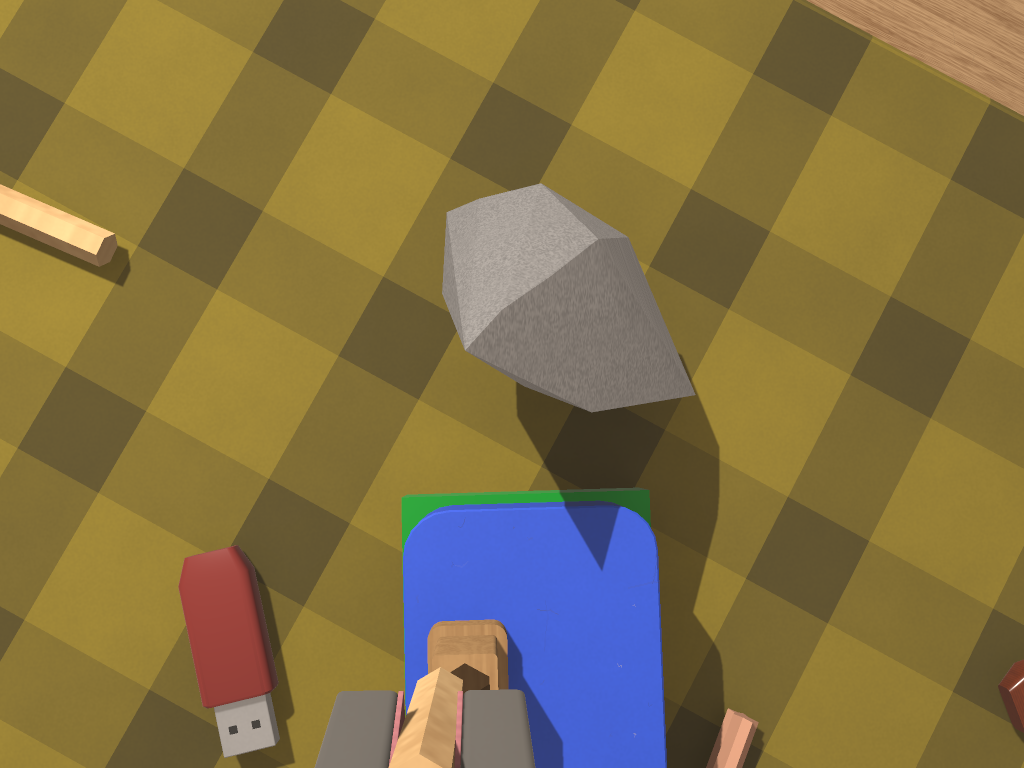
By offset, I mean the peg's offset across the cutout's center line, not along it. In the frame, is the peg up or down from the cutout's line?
It's up from the line in the frame.
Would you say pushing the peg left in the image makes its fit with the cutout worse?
Yes
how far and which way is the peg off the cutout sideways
4.0 mm left
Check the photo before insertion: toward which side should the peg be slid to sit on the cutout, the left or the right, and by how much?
The right, 4.0 mm
